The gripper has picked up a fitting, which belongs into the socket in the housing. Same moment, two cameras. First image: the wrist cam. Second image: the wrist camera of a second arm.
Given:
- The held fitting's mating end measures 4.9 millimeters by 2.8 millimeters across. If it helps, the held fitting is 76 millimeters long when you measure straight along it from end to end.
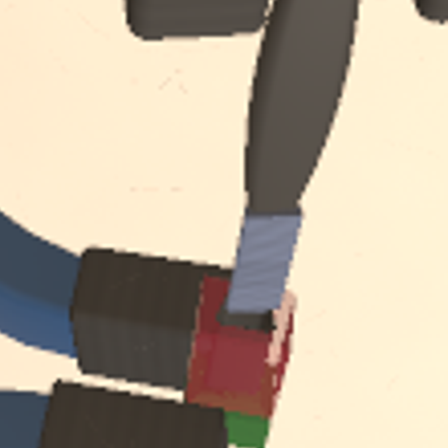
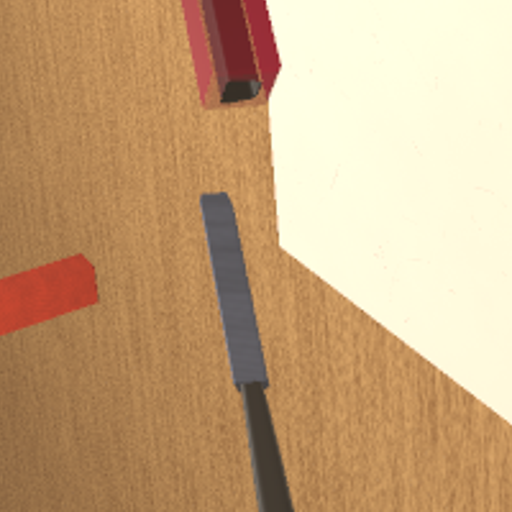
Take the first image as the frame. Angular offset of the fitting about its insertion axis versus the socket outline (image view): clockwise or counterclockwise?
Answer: counterclockwise

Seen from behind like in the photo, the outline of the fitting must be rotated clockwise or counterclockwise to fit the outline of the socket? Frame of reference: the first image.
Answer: clockwise

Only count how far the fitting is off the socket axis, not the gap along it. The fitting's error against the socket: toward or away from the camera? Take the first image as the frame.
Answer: Toward
